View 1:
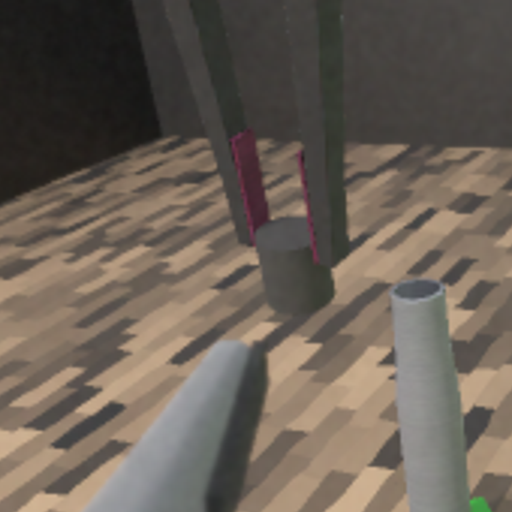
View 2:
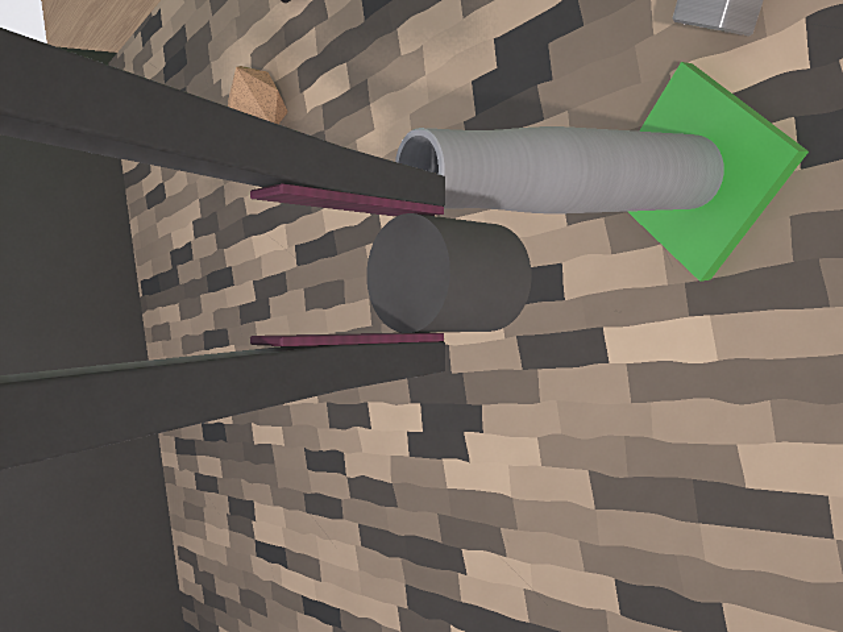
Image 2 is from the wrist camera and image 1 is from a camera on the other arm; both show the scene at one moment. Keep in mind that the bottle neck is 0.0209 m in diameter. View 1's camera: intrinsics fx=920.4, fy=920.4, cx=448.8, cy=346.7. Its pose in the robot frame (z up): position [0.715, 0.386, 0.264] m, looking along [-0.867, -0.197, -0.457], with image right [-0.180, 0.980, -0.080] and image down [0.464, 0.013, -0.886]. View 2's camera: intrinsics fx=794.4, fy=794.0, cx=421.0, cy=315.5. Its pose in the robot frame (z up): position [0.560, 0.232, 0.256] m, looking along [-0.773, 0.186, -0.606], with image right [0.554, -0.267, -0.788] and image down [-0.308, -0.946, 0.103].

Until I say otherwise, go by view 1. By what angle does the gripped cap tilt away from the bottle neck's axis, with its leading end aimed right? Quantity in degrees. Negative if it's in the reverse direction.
-0.3

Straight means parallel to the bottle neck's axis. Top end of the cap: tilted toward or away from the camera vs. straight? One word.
toward

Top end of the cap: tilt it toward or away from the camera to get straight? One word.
away

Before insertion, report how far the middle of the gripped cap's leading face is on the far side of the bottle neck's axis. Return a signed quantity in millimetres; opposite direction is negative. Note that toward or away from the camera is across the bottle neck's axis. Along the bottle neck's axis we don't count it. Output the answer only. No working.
-8

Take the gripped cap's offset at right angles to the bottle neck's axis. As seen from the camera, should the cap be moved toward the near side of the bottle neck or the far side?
far
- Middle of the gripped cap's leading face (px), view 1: (301, 296)
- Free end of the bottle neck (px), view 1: (417, 289)
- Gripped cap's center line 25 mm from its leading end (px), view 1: (290, 235)
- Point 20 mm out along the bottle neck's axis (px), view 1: (411, 238)
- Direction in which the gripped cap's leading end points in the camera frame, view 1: [0.05, 0.80, 0.60]
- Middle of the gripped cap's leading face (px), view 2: (488, 277)
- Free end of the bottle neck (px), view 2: (417, 169)
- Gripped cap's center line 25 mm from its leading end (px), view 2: (409, 273)
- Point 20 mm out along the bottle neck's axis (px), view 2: (352, 168)
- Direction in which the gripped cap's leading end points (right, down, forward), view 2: [0.71, 0.00, 0.71]
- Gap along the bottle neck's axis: 6 mm
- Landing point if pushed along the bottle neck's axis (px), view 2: (509, 275)
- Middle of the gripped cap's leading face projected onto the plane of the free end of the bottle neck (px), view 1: (304, 312)

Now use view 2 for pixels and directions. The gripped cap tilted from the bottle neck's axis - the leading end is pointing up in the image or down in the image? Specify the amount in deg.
Down, 6.4 degrees

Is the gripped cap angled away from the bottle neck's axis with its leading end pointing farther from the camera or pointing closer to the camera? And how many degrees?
Farther, 7.1 degrees

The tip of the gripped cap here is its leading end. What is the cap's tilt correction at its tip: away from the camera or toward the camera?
The tip needs 7.1° toward the camera.
